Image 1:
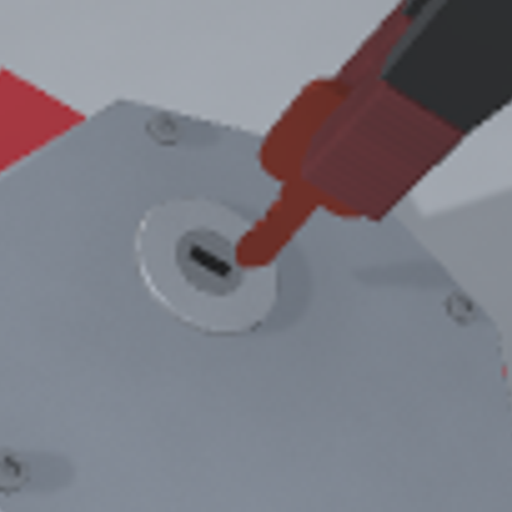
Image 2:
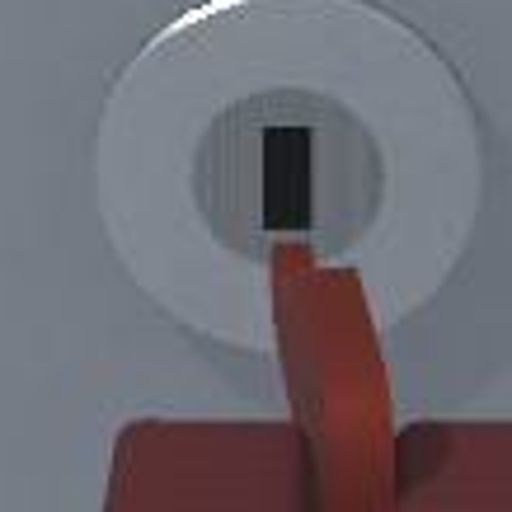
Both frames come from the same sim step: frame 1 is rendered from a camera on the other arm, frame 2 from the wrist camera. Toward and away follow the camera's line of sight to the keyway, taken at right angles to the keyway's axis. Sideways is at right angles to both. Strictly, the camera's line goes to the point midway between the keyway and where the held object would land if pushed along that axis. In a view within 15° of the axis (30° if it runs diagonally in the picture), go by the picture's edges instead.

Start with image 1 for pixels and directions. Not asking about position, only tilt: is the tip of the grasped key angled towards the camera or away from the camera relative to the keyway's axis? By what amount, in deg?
7° towards

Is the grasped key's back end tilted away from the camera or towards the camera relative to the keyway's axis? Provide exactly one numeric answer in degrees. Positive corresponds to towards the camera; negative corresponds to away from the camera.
-7

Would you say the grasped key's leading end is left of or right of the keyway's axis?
right
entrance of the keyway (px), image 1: [210, 261]
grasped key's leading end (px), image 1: [243, 262]
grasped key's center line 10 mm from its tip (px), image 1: [275, 224]
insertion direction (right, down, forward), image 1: [-0.57, 0.52, 0.63]
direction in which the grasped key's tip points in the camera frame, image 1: [-0.58, 0.60, 0.54]
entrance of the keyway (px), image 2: [287, 178]
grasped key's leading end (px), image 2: [287, 262]
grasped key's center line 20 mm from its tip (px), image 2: [321, 411]
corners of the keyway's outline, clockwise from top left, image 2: [263, 126], [311, 126], [311, 230], [263, 229]
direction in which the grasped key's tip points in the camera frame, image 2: [-0.11, -0.23, 0.97]
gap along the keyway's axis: 0.38 cm
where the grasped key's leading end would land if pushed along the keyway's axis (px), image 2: [289, 237]
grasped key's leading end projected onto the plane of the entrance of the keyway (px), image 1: [231, 274]
